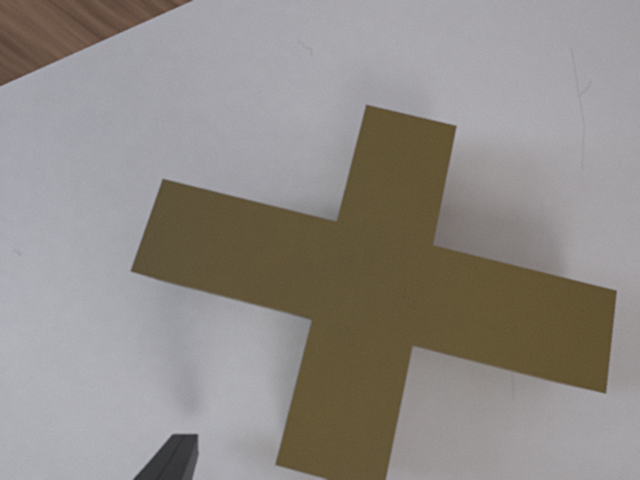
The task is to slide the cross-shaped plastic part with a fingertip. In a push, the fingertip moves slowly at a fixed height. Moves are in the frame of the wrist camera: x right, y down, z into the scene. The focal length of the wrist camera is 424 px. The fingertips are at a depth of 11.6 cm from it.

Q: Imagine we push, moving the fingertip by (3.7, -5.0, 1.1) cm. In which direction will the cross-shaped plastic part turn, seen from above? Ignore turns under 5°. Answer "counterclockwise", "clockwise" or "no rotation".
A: clockwise

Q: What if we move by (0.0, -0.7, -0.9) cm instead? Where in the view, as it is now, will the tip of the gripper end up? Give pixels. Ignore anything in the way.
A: (175, 431)

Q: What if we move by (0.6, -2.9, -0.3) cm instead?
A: (204, 337)
